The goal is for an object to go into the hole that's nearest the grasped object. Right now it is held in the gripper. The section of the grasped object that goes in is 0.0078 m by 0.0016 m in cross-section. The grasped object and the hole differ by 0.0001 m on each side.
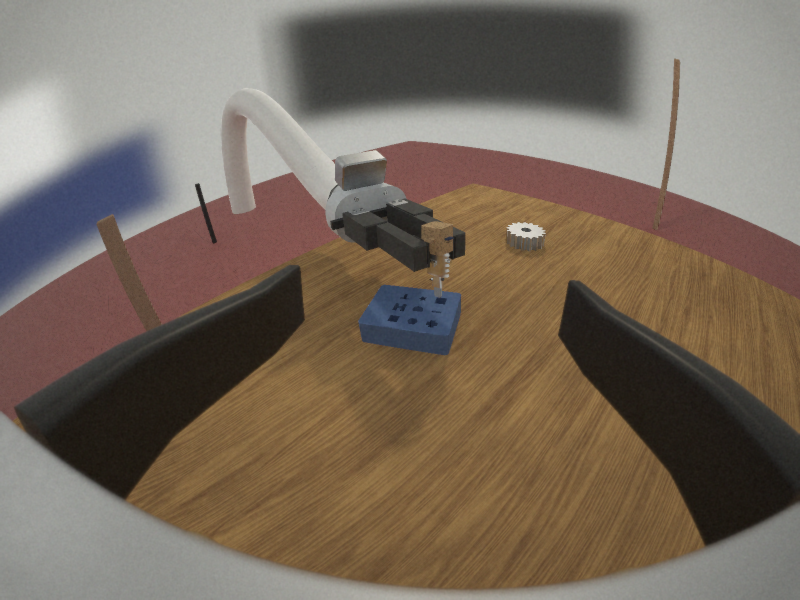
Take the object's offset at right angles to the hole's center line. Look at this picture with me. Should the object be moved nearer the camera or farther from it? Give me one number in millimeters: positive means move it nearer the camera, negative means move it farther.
+5.0 mm
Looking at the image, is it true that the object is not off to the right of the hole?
No
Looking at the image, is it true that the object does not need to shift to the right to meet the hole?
Yes
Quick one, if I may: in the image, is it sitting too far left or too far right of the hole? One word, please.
right
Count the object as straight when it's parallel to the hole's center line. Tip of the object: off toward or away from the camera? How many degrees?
Toward, 9°
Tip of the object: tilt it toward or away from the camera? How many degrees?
Away, 9°
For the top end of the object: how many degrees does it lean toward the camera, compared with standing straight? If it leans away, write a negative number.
-9°
